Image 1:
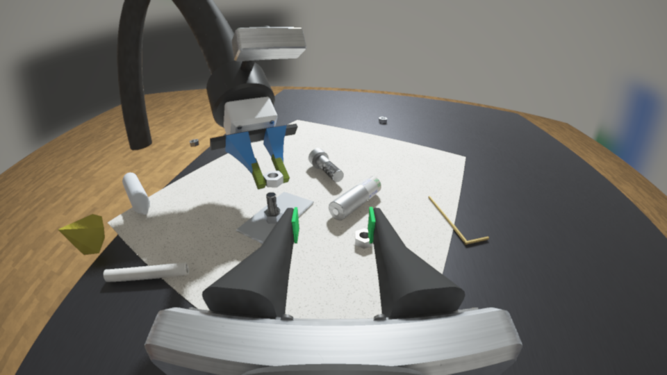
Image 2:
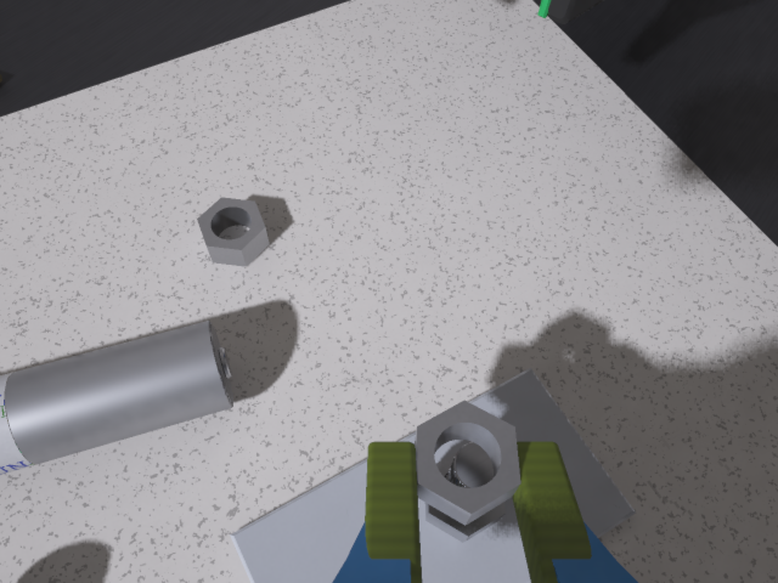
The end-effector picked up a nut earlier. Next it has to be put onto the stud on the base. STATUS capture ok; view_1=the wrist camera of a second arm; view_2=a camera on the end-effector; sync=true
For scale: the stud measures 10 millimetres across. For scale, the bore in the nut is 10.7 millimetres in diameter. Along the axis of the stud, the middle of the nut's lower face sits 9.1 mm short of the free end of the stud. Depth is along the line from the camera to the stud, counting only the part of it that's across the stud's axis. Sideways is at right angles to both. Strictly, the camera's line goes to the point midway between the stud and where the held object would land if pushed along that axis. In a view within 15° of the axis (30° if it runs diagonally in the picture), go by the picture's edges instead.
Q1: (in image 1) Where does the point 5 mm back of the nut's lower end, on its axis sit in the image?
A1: (273,178)
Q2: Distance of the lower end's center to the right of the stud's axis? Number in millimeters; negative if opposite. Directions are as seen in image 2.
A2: -2.4
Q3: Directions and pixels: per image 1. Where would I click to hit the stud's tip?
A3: (270,194)
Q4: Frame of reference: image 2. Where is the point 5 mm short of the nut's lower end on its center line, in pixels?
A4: (465,461)
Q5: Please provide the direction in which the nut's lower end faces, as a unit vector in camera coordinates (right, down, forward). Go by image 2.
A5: [-0.01, 0.51, 0.86]
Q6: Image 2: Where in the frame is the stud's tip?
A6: (480,465)
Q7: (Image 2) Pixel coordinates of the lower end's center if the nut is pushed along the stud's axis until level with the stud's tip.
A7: (455,482)
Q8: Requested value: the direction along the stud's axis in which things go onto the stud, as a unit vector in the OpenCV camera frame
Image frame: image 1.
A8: [-0.03, 0.86, 0.51]
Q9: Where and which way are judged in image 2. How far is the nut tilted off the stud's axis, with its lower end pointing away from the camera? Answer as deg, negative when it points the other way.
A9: -1
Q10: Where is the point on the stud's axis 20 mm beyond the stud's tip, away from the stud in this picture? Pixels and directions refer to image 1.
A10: (269,175)
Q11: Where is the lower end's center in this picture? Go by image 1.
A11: (273,183)
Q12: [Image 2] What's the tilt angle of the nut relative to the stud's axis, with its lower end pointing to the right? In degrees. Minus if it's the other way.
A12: +2
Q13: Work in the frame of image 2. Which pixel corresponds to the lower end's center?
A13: (462,469)
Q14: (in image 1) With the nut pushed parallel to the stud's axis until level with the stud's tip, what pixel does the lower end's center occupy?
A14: (274,191)
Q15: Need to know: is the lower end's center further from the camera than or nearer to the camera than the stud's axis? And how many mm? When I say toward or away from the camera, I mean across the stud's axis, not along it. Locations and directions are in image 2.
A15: 5.1 mm nearer
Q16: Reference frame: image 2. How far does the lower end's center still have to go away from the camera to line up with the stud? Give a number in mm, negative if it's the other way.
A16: +5.1
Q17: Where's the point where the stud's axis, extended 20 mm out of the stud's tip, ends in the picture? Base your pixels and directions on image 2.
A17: (499,432)
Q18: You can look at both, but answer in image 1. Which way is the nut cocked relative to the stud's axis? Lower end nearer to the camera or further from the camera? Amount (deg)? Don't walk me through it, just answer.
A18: 1 deg further
